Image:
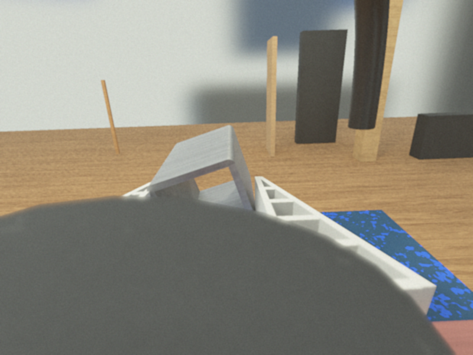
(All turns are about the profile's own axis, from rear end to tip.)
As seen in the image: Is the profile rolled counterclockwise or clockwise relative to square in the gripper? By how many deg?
17° counterclockwise
